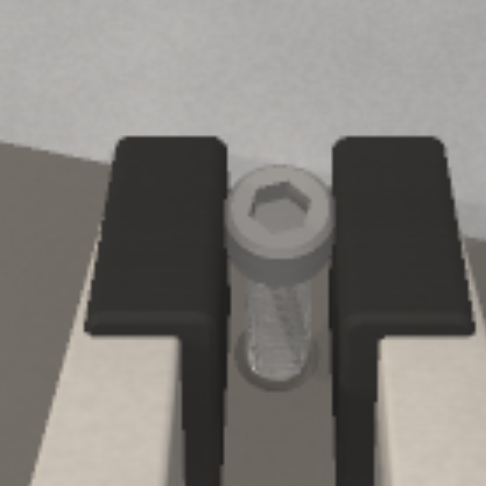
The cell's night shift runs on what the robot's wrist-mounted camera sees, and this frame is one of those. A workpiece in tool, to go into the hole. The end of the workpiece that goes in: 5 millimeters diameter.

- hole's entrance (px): [277, 354]
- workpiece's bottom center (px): [277, 354]
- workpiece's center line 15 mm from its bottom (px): [279, 258]
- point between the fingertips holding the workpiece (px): [279, 229]
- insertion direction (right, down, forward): [0.01, 0.50, 0.86]
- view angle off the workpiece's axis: 28°
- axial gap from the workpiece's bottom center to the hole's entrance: 2.3 mm
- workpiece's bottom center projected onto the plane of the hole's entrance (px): [277, 367]
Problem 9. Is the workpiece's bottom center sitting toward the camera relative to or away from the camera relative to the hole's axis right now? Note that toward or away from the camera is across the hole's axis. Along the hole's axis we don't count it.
toward
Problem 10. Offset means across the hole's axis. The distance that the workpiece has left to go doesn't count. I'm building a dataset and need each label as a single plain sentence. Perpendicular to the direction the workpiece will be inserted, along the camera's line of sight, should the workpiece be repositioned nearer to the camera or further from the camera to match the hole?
It should be repositioned further from the camera.
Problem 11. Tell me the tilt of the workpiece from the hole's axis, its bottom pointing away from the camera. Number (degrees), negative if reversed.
0
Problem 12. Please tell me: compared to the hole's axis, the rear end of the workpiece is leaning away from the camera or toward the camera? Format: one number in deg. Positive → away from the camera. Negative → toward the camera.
0
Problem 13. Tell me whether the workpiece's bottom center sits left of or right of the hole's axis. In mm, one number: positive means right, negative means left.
0.0
